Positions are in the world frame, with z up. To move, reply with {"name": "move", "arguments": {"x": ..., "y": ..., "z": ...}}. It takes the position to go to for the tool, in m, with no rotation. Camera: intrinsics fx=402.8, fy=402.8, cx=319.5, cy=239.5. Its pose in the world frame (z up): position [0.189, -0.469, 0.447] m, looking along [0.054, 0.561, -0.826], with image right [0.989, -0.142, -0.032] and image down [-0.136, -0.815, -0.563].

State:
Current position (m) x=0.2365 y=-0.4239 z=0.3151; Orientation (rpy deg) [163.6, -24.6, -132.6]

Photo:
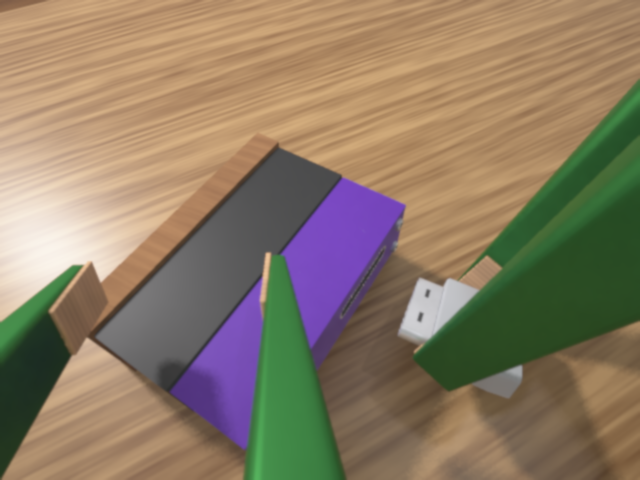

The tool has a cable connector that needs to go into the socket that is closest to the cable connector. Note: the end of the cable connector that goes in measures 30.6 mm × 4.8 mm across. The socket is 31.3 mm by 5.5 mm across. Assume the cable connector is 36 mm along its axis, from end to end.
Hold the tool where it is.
{"name": "move", "arguments": {"x": 0.2365, "y": -0.4239, "z": 0.3151}}
